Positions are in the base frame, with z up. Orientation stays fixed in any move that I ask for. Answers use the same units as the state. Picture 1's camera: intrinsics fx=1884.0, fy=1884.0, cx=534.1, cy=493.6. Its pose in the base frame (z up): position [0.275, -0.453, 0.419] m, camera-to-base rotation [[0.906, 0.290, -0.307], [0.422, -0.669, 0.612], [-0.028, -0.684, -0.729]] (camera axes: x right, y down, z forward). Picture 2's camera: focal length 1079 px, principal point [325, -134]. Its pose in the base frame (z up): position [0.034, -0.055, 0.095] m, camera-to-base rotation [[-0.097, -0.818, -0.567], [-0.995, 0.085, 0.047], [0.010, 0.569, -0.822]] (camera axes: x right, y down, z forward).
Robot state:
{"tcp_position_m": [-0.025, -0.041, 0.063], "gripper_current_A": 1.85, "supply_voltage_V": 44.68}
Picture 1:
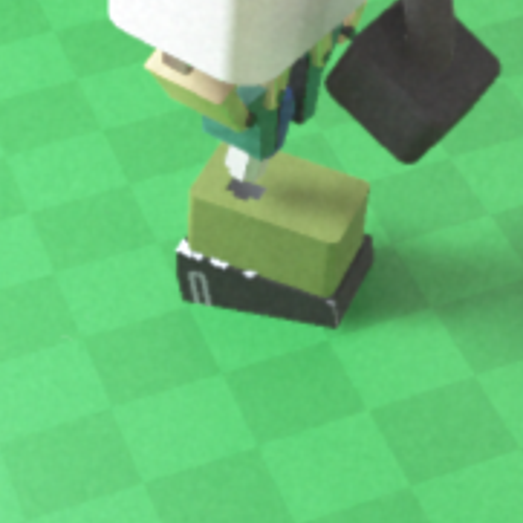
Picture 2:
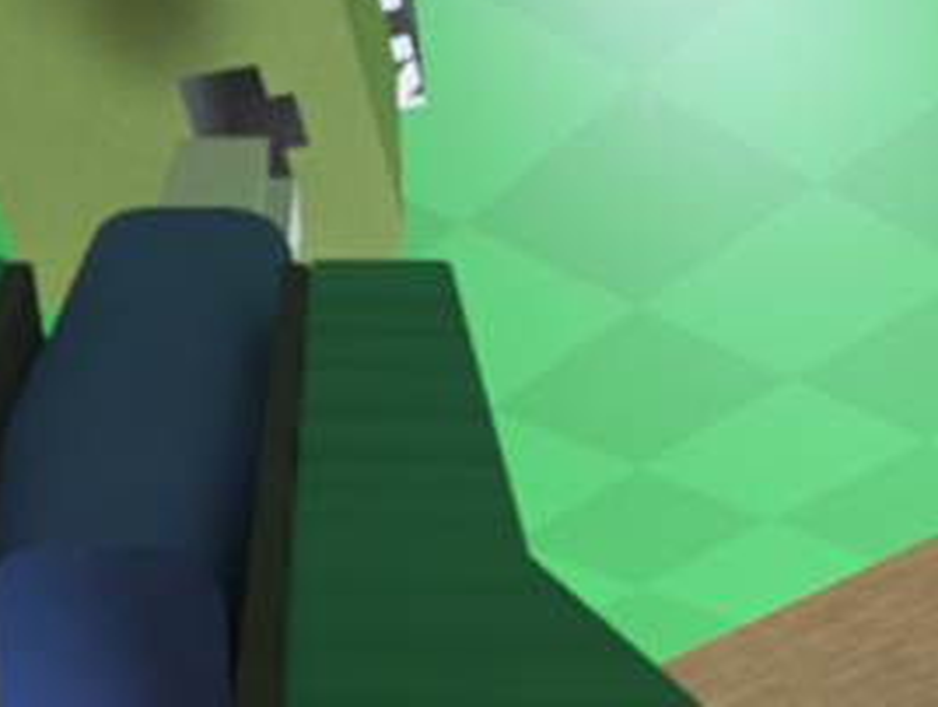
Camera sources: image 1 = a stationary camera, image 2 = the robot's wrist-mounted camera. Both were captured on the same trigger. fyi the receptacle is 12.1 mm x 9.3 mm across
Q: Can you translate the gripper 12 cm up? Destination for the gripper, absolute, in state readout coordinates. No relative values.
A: [-0.025, -0.041, 0.183]

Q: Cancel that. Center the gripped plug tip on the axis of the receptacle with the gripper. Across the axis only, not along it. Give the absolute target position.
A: [-0.024, -0.041, 0.063]
